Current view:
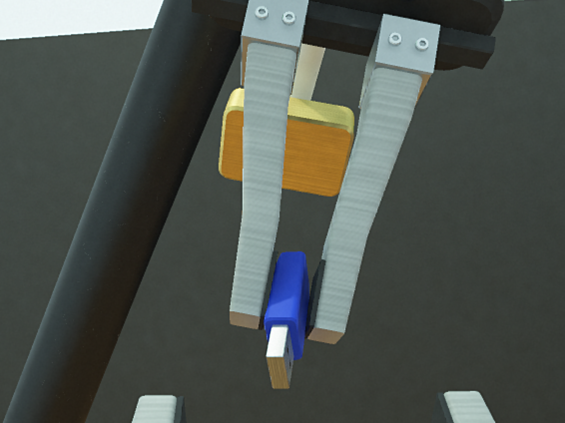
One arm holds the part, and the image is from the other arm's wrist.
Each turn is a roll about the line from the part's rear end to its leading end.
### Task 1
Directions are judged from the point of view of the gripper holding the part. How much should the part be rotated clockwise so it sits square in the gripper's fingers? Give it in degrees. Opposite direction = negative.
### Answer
-17
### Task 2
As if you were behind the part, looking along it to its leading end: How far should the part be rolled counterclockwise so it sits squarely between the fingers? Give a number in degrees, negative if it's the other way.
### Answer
17
